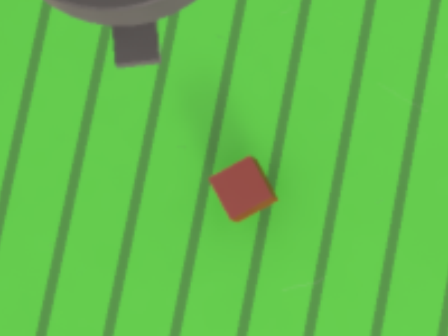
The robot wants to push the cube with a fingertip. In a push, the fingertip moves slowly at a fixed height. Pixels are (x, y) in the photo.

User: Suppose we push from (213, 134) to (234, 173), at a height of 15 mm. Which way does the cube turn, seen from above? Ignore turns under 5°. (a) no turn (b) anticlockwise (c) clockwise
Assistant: a
